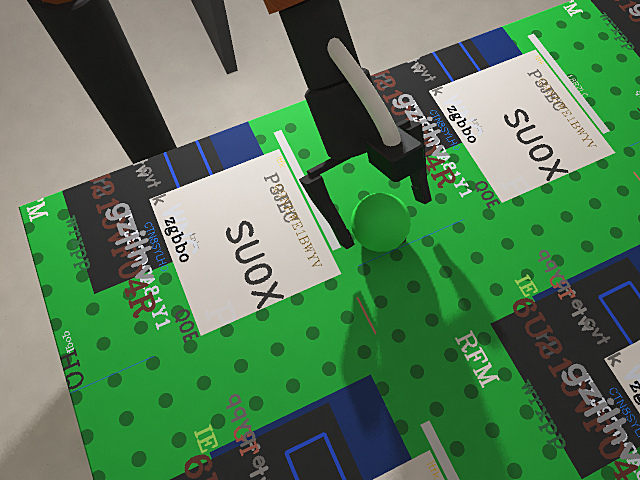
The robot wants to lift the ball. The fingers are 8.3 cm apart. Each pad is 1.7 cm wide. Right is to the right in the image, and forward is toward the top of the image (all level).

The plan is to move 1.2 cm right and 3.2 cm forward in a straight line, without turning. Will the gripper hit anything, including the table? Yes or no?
Yes
